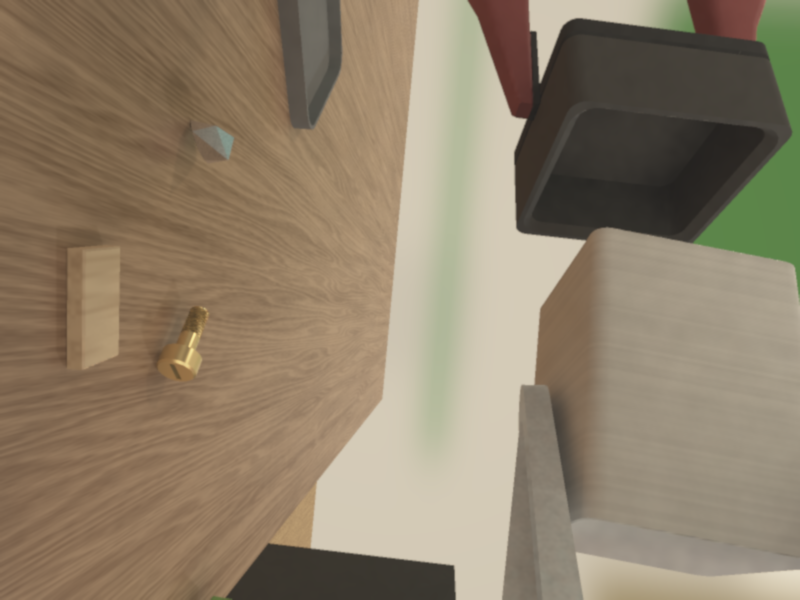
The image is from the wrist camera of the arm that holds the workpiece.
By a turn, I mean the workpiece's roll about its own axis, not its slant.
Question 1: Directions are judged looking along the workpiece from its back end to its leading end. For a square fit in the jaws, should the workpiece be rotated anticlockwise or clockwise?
Anticlockwise
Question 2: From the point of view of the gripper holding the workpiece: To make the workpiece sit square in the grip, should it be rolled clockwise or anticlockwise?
Anticlockwise
